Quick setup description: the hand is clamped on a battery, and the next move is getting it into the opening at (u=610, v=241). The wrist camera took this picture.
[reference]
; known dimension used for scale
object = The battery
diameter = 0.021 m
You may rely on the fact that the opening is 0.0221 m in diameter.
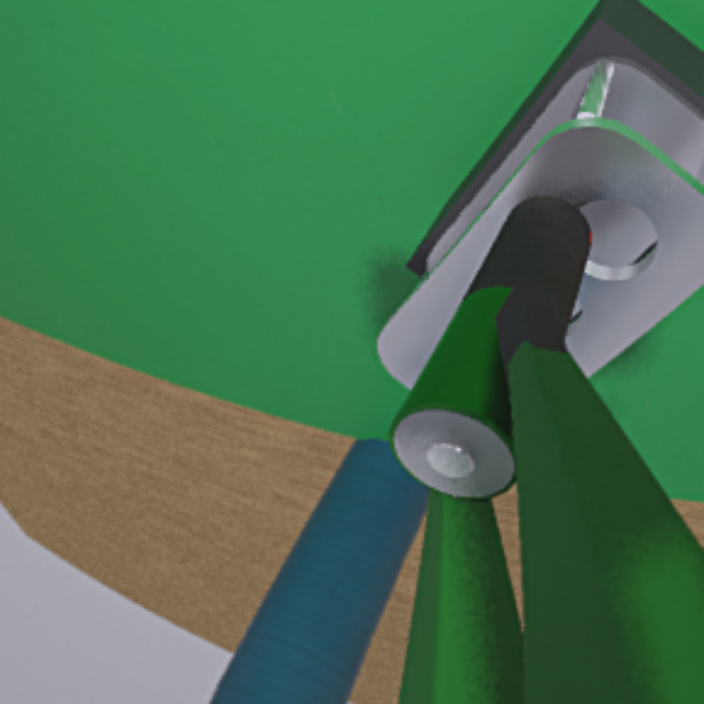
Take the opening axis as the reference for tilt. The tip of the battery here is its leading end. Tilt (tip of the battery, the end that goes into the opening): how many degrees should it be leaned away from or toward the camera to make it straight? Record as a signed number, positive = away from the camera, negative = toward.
-4°
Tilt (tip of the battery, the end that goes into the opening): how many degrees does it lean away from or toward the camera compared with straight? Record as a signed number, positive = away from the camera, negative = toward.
4°
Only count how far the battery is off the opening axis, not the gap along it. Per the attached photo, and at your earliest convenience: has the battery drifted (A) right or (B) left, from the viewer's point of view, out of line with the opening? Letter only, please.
B
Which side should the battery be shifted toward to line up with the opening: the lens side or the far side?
the lens side
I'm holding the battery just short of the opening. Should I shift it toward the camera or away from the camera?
I should shift it toward the camera.
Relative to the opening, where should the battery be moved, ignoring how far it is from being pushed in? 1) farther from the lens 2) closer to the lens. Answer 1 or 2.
2
